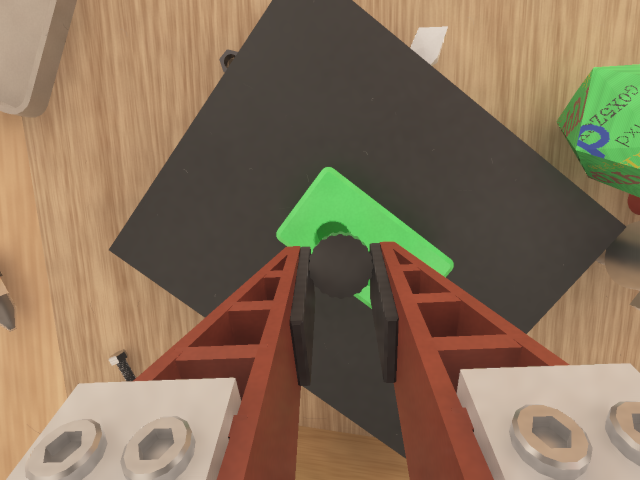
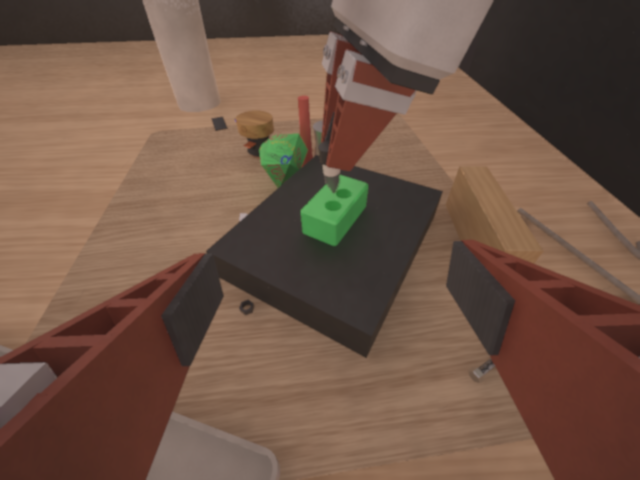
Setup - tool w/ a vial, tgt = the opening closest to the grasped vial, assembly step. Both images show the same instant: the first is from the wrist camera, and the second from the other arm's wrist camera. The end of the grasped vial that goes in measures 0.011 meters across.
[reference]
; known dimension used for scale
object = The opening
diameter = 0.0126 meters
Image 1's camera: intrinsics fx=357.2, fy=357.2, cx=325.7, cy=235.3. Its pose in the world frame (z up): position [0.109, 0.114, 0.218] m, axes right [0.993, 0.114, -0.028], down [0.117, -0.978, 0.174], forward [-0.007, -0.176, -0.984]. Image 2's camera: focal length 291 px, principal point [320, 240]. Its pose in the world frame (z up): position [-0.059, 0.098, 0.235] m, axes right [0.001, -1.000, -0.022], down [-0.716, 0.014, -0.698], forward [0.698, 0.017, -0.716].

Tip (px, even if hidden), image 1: [342, 248]
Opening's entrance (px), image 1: [332, 239]
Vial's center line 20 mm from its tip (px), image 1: [341, 256]
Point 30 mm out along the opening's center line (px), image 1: [331, 261]
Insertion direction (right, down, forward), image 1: [0.03, -0.17, 0.98]
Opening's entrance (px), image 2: [333, 205]
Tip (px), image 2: [334, 192]
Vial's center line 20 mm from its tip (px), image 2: [331, 169]
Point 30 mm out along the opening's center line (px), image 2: [333, 170]
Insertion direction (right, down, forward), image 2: [0.02, 0.70, 0.72]
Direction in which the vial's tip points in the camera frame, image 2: [0.13, 0.67, 0.74]
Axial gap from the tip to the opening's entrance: 9.0 mm
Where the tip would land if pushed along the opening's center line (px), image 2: [334, 202]
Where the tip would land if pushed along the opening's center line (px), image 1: [341, 242]

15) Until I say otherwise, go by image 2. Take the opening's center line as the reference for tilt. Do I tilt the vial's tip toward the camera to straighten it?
Yes.

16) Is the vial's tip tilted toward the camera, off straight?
No.

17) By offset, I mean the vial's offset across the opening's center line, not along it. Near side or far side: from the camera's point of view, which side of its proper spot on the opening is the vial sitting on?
Far side

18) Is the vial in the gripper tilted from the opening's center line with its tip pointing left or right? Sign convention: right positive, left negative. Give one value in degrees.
6

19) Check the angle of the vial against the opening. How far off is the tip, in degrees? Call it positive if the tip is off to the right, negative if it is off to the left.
+6°
